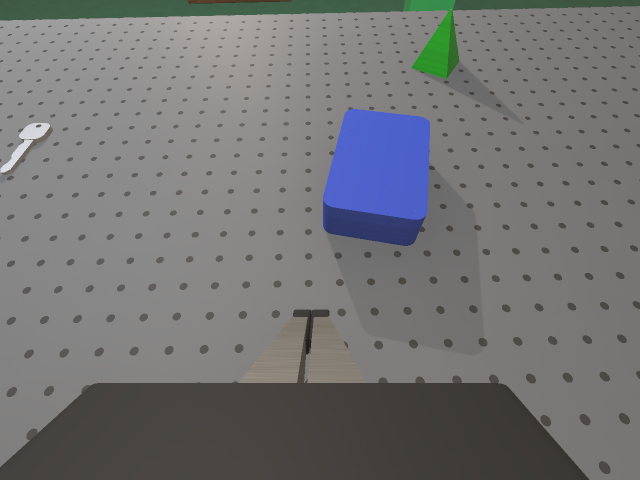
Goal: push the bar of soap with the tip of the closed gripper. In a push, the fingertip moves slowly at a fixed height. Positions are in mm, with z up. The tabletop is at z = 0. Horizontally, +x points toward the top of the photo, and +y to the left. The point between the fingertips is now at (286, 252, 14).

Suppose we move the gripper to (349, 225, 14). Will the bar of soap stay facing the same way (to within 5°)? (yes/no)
yes

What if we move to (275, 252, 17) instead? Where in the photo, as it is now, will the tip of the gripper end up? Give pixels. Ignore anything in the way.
(310, 339)

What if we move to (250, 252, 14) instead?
(310, 402)

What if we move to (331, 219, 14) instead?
(372, 235)
